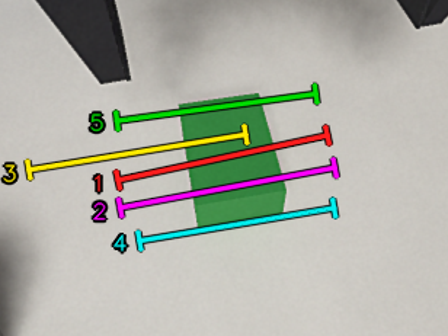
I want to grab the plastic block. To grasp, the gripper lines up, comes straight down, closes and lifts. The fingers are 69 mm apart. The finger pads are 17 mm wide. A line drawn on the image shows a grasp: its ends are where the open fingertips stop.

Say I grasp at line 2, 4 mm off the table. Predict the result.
It's held firmly, and lifts cleanly.
